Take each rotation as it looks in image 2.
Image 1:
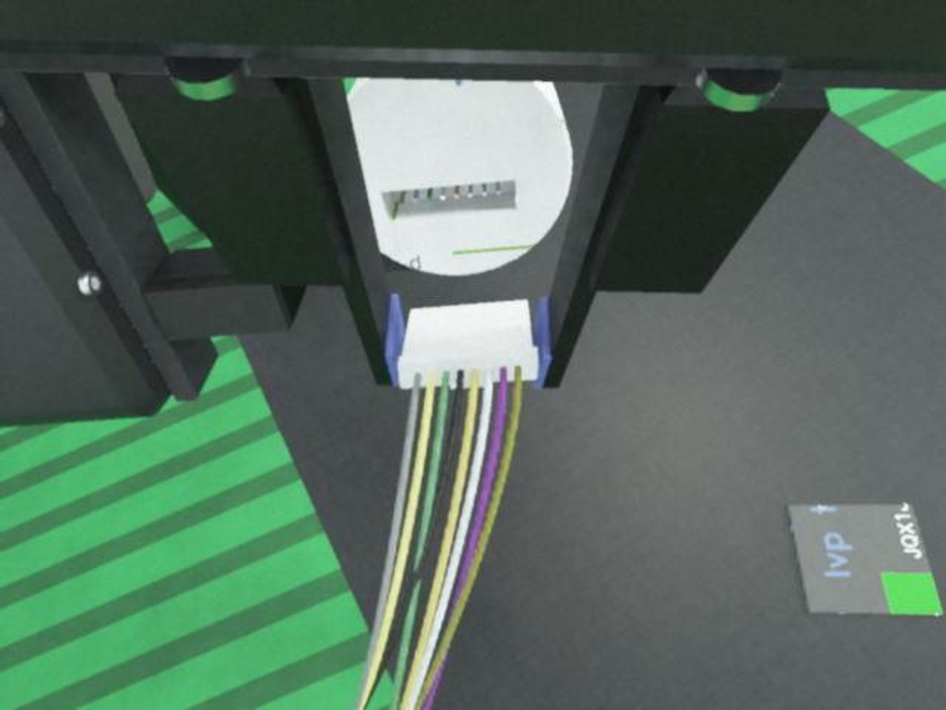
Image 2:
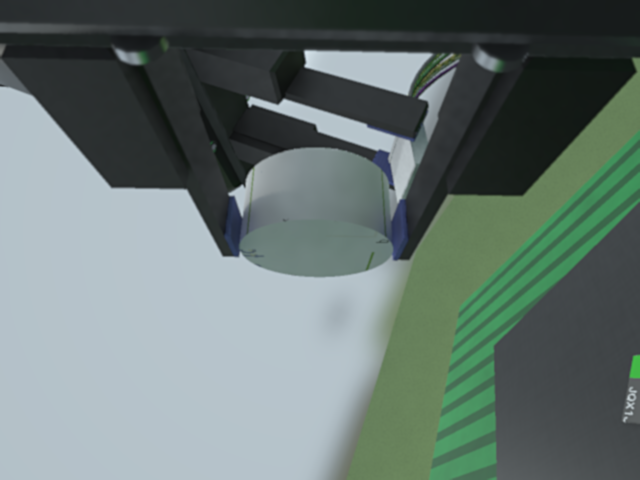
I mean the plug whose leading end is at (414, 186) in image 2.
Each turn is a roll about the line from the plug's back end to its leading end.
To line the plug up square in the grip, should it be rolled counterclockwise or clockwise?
Counterclockwise

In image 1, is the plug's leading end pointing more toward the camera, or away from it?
Away

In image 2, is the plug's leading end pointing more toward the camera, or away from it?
Toward

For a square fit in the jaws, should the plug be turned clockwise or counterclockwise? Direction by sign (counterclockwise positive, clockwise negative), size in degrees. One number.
7
